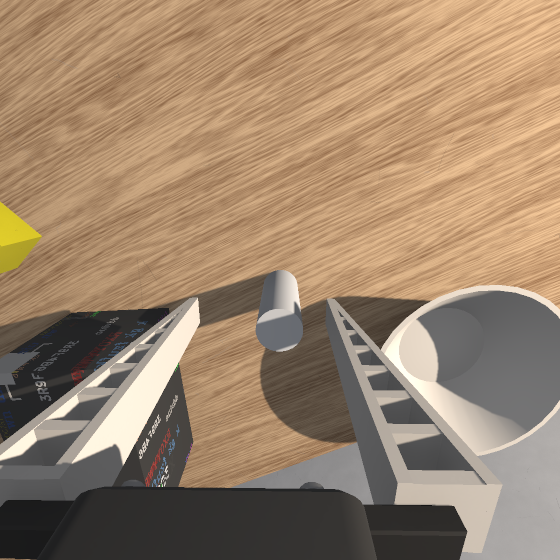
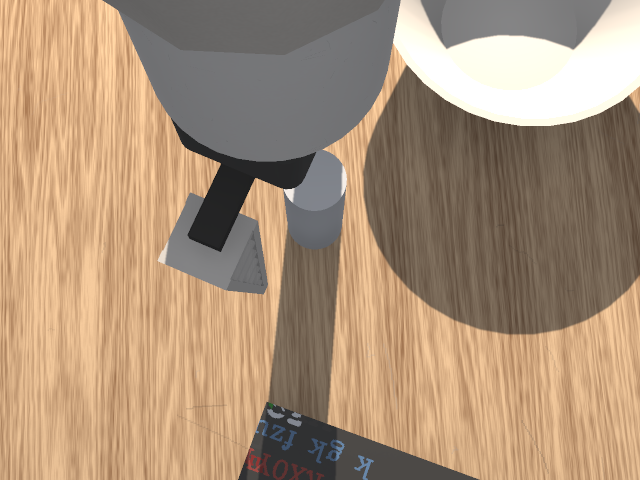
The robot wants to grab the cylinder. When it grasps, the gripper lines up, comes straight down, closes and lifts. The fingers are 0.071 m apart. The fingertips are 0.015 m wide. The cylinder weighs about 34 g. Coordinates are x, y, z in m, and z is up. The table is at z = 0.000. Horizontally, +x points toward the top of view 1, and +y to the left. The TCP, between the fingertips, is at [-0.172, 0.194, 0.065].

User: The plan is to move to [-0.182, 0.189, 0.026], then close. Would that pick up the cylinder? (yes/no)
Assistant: yes

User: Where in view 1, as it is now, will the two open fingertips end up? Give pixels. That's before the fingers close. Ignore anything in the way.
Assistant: [222, 300] and [326, 301]

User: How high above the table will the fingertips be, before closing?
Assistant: 0.026 m

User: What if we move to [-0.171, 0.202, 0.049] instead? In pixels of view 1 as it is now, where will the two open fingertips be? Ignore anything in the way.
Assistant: [192, 297] and [309, 298]

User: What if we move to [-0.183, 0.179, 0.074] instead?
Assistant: [224, 336] and [355, 337]

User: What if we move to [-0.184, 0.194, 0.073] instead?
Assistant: [196, 335] and [327, 336]

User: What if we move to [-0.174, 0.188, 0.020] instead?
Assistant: [224, 285] and [326, 286]

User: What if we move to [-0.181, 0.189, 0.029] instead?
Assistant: [220, 300] and [325, 301]

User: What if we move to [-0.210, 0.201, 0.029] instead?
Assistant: [206, 337] and [307, 338]

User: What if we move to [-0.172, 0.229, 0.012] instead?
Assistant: [170, 280] and [268, 280]

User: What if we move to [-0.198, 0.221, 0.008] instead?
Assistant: [185, 310] and [279, 311]
